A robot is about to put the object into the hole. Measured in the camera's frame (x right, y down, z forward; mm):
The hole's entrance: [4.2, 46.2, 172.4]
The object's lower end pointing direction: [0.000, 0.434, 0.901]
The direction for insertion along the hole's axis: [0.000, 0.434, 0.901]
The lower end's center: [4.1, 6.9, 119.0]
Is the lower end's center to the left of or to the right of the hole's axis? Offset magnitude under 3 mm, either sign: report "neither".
neither
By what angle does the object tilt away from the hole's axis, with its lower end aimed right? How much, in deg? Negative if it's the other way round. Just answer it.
0
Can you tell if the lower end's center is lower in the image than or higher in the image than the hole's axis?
higher
